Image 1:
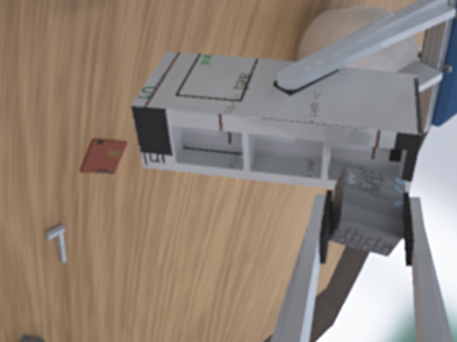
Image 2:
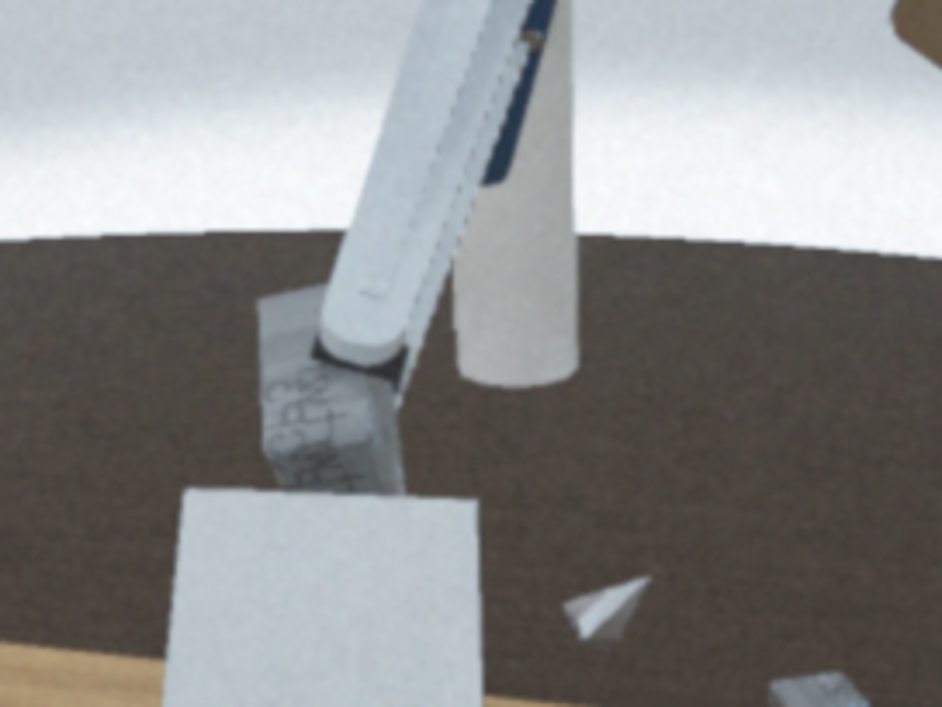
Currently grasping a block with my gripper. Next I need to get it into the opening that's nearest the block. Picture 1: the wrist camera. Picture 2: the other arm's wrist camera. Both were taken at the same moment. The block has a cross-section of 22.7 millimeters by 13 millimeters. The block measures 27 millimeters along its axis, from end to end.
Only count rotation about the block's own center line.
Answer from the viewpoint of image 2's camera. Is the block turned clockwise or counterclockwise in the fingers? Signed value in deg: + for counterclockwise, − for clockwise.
21

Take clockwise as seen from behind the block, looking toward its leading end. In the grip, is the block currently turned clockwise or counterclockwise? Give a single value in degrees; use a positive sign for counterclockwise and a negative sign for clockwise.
-21

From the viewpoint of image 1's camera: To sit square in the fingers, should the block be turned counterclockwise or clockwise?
Counterclockwise
